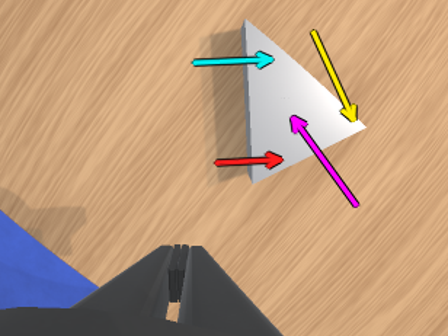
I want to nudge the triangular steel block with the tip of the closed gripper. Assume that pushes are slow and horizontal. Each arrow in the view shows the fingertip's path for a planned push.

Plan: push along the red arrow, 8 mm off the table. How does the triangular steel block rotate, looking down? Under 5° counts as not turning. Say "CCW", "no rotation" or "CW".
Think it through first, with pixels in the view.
The push goes from (217, 162) to (279, 159).
In the view, it goes mostly right.
The center of mass is at (285, 109).
The push's line passes below the center of mass.
Pushing right, below the center of mass, turns it counterclockwise.
Answer: CCW
